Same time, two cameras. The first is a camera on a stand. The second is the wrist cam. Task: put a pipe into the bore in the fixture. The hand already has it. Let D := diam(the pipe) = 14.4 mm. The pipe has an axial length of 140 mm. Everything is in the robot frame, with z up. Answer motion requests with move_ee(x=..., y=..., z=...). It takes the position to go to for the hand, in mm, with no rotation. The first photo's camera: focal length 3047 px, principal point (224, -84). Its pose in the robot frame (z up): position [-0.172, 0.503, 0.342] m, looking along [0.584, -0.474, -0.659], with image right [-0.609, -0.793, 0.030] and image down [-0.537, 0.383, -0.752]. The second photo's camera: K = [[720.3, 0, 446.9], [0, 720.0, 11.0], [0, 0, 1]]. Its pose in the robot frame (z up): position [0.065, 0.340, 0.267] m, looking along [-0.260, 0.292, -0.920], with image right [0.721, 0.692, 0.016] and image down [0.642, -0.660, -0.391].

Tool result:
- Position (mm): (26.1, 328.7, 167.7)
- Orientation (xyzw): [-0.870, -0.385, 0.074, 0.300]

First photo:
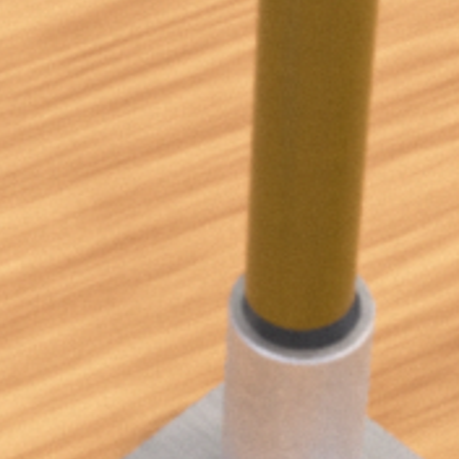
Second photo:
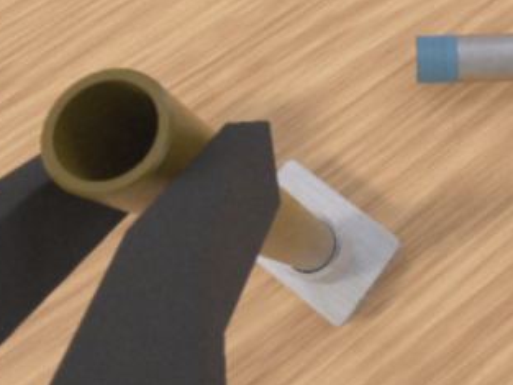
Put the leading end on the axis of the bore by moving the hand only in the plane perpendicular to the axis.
move_ee(x=25.8, y=328.4, z=167.7)
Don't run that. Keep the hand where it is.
move_ee(x=26.1, y=328.7, z=167.7)
